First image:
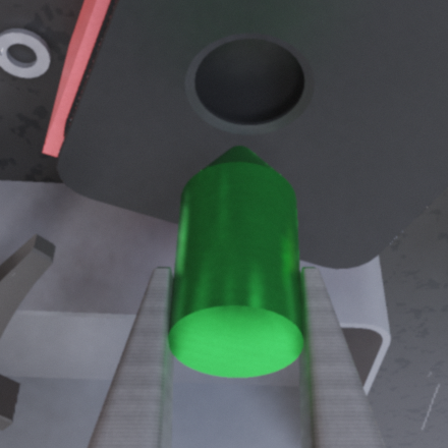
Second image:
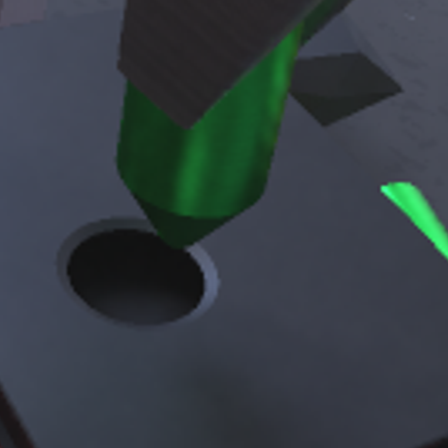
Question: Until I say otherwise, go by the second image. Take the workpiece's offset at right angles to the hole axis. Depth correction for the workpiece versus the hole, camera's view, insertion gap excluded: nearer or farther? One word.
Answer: farther
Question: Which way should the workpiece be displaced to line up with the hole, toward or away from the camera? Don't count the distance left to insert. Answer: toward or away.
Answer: away
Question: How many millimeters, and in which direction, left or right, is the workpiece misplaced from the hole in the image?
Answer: 5 mm, right
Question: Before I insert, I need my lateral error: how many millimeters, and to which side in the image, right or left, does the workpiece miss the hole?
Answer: 5 mm, right
